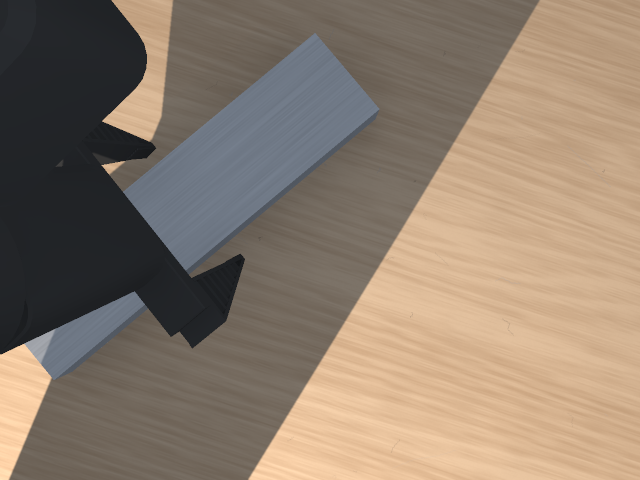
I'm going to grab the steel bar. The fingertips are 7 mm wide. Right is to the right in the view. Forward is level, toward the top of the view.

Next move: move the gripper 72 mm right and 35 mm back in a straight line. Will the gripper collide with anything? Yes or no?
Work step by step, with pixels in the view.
Path of the gripper's tip: [193, 205] to [351, 283]
Height above the table: 9 mm to 9 mm
After 9 mm, a finger hits the steel bar at [173, 157].
Answer: Yes
